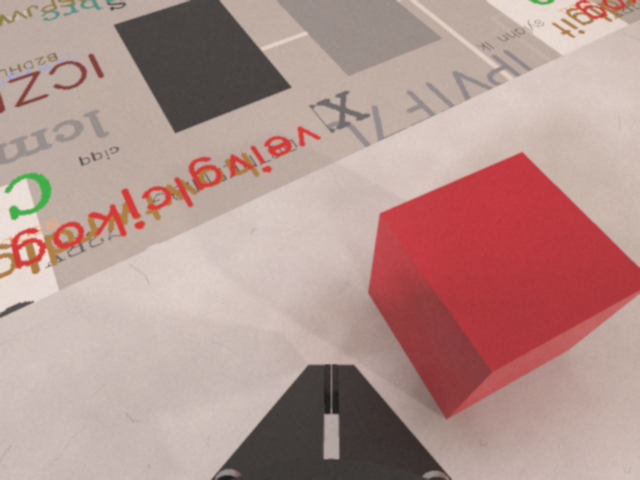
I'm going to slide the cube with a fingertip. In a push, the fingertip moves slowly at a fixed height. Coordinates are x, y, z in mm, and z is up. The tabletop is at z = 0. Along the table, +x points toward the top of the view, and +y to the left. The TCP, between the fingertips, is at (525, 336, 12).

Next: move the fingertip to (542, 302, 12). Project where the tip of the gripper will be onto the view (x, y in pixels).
(431, 325)

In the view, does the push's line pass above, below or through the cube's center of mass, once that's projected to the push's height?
Through it

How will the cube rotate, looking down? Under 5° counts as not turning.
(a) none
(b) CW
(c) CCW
a

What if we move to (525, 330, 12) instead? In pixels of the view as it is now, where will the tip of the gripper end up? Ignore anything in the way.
(350, 374)

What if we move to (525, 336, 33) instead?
(331, 351)
